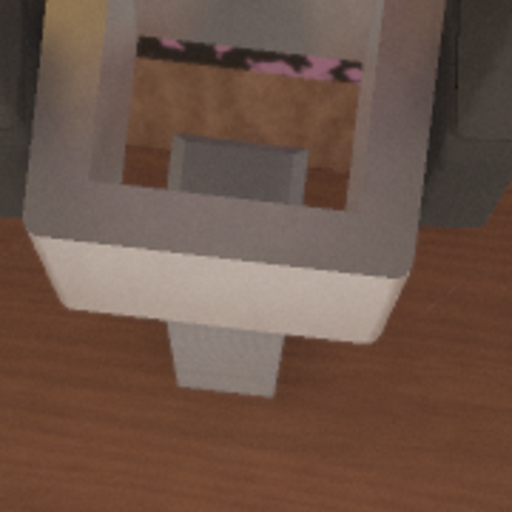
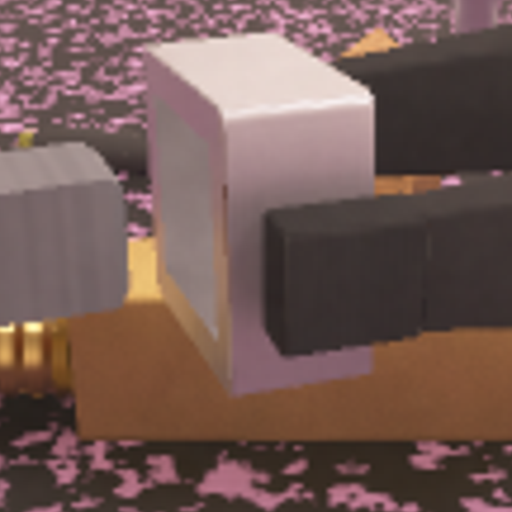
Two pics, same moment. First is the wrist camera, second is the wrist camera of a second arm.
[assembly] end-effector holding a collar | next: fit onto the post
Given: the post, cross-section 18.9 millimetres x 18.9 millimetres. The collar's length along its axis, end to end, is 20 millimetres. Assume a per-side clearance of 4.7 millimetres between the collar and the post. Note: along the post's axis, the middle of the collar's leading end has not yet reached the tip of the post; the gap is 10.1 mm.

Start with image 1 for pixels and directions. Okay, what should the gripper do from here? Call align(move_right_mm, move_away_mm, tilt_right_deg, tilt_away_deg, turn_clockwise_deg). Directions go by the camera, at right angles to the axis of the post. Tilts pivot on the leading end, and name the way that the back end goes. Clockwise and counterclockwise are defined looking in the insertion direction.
align(-0.4, 0.0, 0, 0, 0)
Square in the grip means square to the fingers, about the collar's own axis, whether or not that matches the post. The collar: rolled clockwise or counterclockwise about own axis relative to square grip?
Clockwise
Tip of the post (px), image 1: [233, 202]
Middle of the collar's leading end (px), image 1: [237, 163]
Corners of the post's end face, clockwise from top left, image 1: [185, 141], [293, 154], [280, 263], [172, 251]
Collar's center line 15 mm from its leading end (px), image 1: [238, 90]
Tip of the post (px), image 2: [114, 220]
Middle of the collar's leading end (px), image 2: [184, 212]
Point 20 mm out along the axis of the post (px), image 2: [250, 202]
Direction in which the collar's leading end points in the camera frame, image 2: [-0.97, 0.17, -0.18]
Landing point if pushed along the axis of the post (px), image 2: [115, 221]
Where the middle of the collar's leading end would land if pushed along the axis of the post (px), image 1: [236, 202]
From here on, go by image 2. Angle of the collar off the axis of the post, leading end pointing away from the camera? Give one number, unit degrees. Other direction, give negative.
0
